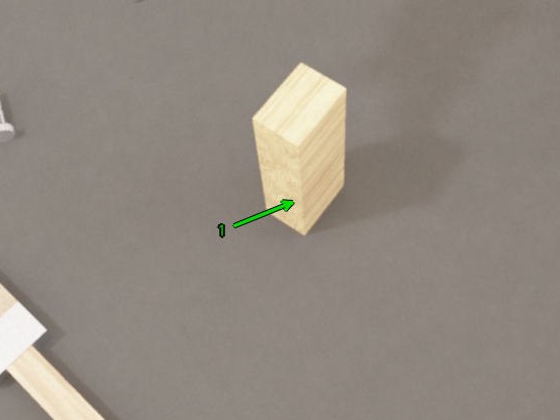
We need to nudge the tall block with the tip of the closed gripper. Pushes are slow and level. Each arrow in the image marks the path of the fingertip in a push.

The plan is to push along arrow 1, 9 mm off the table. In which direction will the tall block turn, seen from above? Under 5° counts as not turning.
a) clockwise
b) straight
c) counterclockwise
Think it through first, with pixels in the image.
The push goes from [234, 225] to [291, 202].
In the image, it goes mostly right.
The center of mass is at [302, 155]. Projected to the push's height, it's at [305, 191].
The push's line passes through the center of mass.
Pushing right, through the center of mass, slides it with almost no turn.
Answer: b
